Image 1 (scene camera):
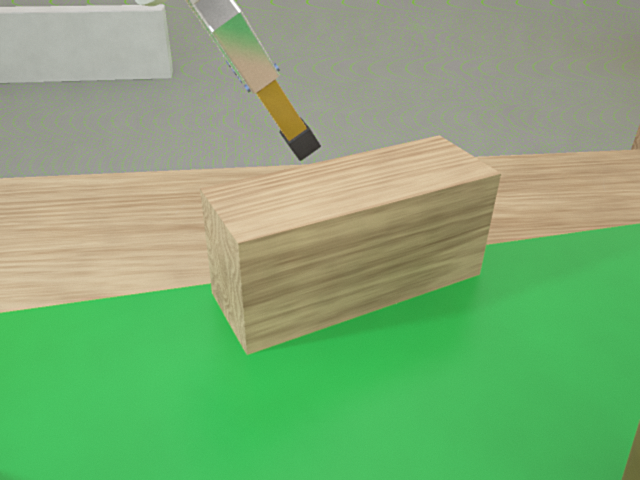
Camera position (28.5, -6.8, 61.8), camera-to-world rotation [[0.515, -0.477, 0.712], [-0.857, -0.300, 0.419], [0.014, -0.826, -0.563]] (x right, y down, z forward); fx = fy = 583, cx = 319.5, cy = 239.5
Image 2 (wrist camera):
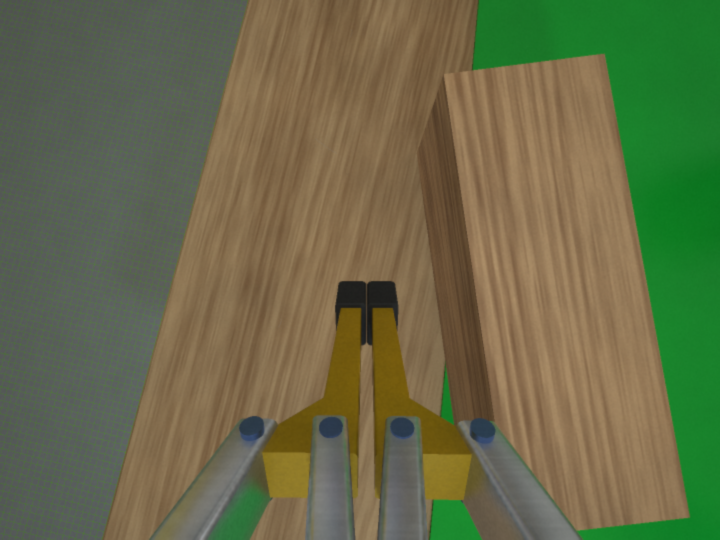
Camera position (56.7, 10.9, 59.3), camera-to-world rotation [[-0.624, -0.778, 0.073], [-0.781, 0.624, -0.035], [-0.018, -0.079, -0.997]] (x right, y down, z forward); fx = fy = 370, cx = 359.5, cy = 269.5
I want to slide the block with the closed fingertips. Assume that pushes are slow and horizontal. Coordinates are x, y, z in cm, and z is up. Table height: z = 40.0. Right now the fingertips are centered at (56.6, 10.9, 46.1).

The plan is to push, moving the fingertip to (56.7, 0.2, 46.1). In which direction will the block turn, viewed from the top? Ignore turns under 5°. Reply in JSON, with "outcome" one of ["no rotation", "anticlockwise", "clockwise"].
{"outcome": "clockwise"}

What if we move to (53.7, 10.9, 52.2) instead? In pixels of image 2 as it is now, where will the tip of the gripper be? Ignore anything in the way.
(466, 426)

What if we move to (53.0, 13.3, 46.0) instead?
(379, 425)

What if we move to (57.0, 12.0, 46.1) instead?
(336, 311)
